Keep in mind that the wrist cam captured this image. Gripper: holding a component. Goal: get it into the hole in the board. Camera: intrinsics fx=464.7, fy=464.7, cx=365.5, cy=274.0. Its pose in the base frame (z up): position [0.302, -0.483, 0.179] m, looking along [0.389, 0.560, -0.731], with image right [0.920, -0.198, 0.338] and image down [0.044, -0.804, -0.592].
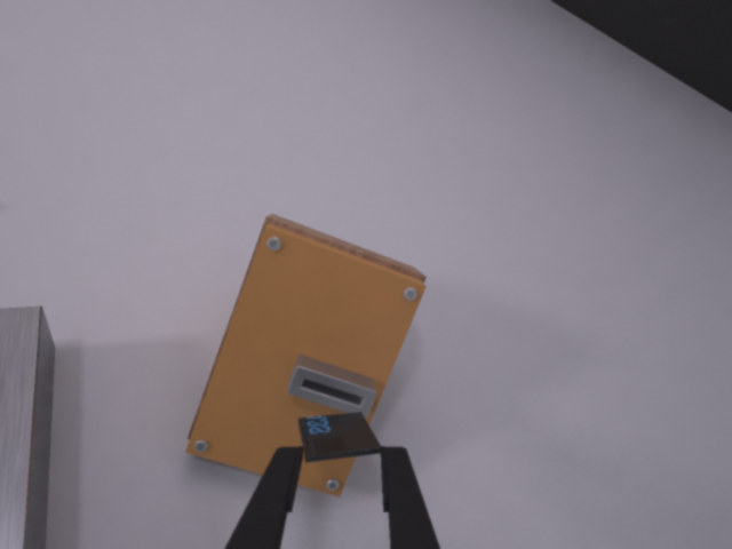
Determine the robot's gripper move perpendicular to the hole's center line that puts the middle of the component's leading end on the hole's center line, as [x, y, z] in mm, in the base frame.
[0.9, 2.8, 3.4]
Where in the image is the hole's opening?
(332, 393)
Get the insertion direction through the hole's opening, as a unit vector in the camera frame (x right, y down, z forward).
[-0.10, -0.17, 0.98]
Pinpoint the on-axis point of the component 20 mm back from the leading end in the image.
(338, 439)
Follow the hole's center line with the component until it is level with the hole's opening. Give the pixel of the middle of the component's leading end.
(329, 403)
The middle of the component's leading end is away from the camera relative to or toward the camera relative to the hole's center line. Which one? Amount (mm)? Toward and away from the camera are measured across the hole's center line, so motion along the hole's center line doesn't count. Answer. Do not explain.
4.2 mm away
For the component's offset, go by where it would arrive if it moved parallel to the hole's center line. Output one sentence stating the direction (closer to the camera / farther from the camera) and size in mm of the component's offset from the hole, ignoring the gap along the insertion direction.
The component is 4.2 mm farther from the camera.
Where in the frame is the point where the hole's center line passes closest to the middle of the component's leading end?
(333, 406)
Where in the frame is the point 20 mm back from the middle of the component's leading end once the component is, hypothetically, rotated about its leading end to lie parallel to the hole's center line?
(331, 445)
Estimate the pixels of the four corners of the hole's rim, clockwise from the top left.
(304, 379), (363, 398), (360, 406), (301, 387)
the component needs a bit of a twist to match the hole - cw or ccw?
cw
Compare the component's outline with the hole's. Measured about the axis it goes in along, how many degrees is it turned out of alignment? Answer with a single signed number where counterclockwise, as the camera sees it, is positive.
+22 degrees
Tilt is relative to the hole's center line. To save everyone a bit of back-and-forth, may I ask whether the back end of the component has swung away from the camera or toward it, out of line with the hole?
Toward
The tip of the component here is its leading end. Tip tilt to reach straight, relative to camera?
6° toward the camera.
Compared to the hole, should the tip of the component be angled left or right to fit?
Right.
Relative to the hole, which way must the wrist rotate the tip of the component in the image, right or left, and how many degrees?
Right, 7 degrees
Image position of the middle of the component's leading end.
(329, 417)
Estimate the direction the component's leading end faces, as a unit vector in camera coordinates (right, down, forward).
[-0.22, -0.06, 0.97]
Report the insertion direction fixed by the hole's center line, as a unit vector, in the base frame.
[0.29, 0.71, -0.65]
